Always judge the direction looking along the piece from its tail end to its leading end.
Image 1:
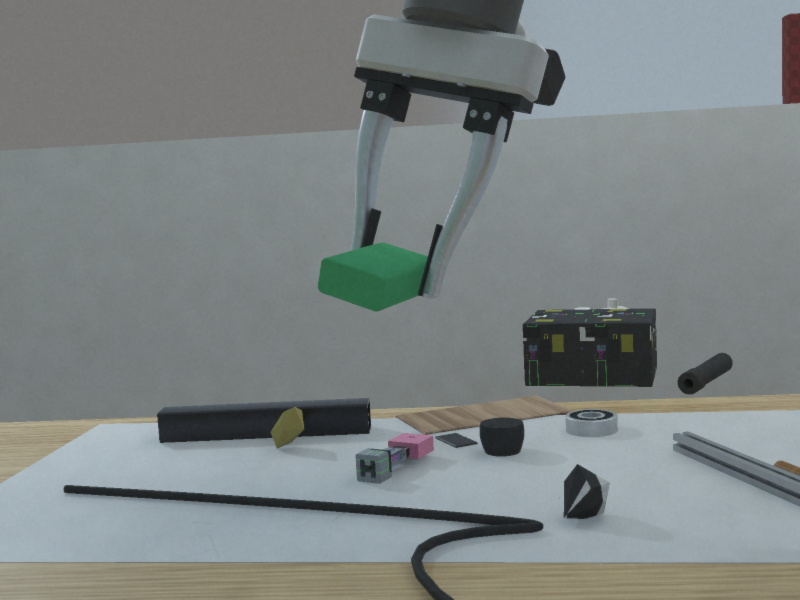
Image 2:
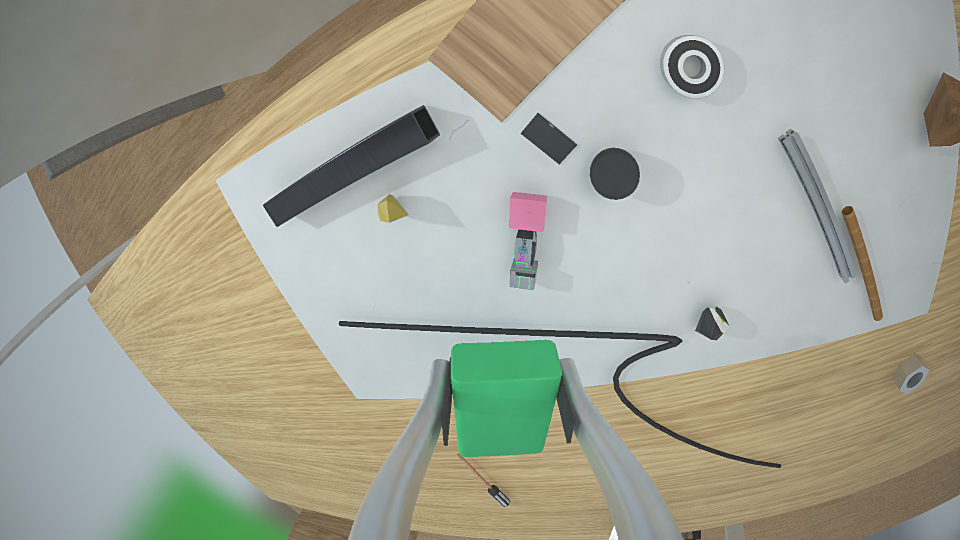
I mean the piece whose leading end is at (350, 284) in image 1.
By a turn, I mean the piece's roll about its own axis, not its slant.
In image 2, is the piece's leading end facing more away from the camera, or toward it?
Away
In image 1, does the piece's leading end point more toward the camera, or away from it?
Toward
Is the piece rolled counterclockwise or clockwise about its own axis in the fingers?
Counterclockwise
